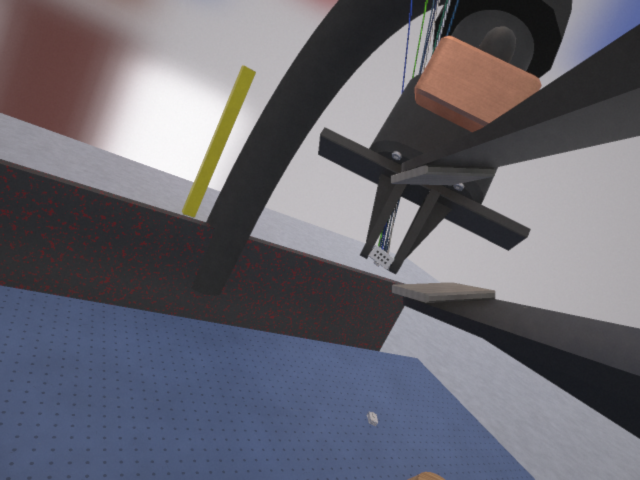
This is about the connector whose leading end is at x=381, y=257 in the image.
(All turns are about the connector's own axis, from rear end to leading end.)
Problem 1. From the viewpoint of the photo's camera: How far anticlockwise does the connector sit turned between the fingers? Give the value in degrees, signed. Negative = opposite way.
-9
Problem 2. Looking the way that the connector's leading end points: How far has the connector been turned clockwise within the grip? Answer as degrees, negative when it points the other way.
-9
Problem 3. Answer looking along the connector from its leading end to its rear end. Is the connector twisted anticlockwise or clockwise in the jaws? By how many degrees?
Clockwise, 9°
